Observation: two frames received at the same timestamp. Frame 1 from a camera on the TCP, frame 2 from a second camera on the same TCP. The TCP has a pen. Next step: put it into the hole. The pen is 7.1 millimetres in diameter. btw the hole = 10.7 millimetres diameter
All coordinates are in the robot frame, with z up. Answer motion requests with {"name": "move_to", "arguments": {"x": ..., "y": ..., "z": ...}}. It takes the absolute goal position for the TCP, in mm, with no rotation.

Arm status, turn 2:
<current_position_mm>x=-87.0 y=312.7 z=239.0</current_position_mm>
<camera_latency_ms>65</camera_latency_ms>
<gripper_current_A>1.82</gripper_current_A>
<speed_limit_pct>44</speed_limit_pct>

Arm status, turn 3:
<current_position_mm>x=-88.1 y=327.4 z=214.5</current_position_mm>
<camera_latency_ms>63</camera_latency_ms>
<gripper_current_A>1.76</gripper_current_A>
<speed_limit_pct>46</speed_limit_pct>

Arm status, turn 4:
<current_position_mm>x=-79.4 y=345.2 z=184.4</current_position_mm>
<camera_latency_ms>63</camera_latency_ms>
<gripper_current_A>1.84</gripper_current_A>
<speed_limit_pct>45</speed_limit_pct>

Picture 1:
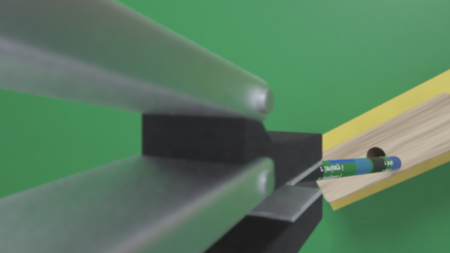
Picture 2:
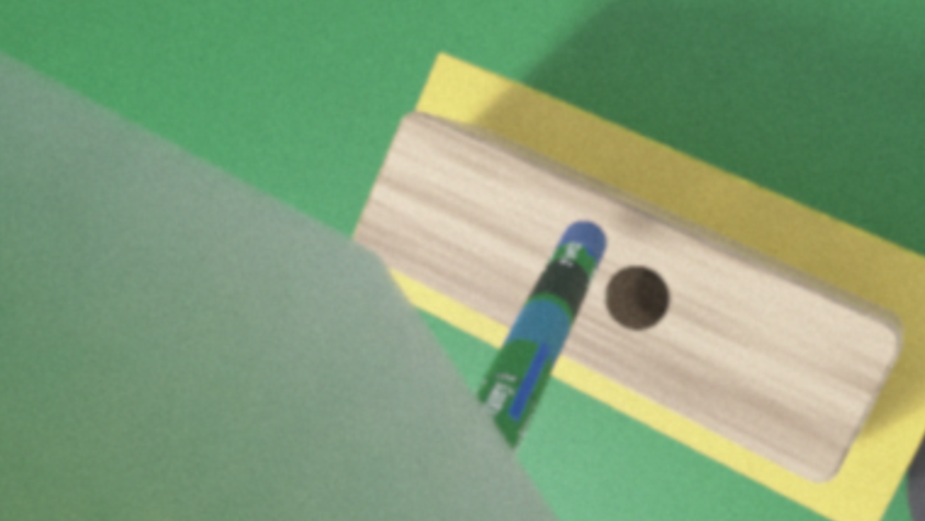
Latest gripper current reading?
1.84 A

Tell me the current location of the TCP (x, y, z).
x=-79.4 y=345.2 z=184.4

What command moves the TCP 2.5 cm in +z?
{"name": "move_to", "arguments": {"x": -79.4, "y": 345.2, "z": 209.4}}
